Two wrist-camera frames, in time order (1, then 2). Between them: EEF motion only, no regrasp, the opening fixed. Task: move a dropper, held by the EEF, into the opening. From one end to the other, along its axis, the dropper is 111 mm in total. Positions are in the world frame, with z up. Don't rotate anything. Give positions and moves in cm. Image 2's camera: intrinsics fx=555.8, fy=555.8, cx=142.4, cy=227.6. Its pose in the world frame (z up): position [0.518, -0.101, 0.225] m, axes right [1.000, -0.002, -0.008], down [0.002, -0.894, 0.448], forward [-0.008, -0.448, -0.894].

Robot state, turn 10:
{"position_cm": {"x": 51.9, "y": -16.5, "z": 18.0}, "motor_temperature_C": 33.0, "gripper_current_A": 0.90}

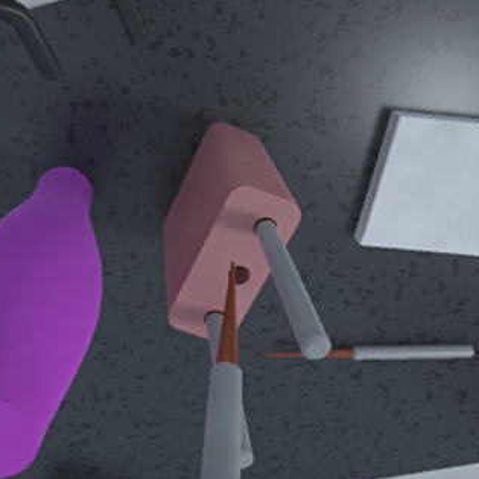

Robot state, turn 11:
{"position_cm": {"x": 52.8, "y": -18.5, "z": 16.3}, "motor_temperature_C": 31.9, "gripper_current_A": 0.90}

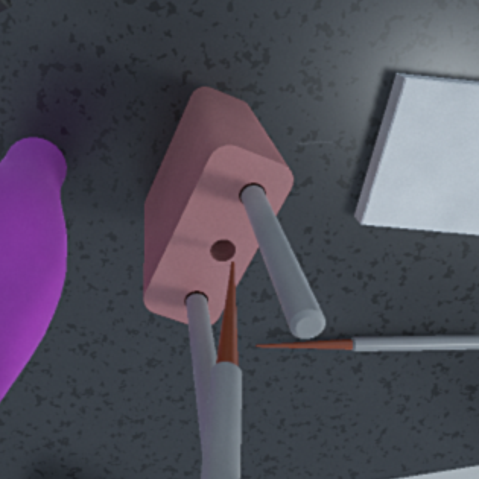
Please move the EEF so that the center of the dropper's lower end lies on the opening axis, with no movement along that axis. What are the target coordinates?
{"x": 52.6, "y": -18.5, "z": 16.3}
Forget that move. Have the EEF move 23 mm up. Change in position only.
{"x": 0.0, "y": 0.0, "z": 2.3}
